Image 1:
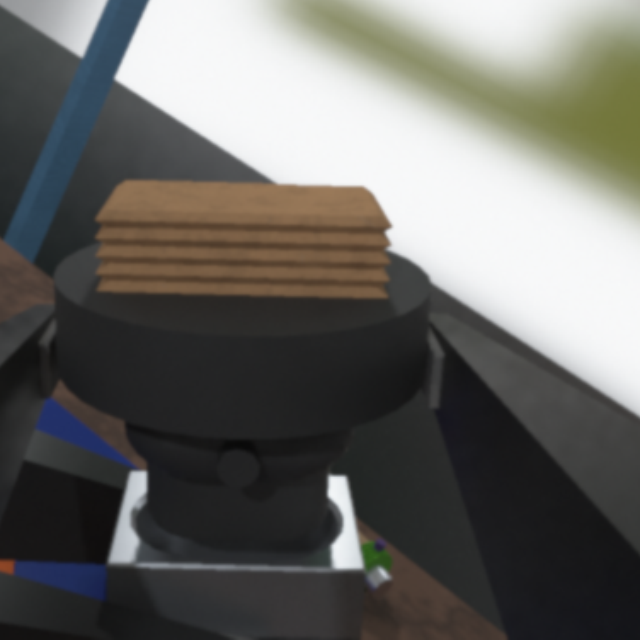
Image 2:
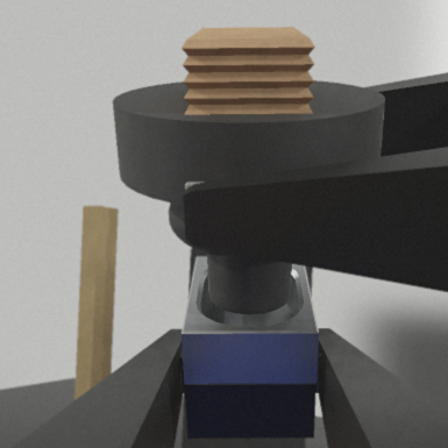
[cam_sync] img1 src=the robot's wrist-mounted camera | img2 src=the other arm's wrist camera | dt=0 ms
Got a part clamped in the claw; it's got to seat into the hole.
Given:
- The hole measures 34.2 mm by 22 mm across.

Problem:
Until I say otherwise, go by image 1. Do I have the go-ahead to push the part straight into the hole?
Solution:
Yes. It's lined up and straight, so push it straight in.
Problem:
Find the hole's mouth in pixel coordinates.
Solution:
x=237, y=515
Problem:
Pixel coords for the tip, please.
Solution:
x=237, y=510
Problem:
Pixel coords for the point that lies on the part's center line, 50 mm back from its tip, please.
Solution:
x=244, y=222
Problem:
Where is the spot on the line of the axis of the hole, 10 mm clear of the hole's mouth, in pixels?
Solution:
x=238, y=462
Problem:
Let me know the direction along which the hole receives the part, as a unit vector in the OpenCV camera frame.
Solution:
[-0.02, 0.96, 0.26]
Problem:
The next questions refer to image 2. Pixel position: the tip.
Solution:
x=249, y=285
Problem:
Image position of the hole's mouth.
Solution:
x=249, y=288
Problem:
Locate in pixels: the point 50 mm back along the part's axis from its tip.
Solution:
x=248, y=54
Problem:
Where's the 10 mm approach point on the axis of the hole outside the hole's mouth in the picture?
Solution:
x=249, y=248
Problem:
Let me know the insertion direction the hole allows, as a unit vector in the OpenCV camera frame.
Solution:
[0.01, 0.91, 0.42]
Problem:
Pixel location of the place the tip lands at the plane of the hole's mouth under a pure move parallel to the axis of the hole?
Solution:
x=249, y=288
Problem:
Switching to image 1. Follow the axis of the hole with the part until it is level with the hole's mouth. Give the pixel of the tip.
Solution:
x=237, y=515
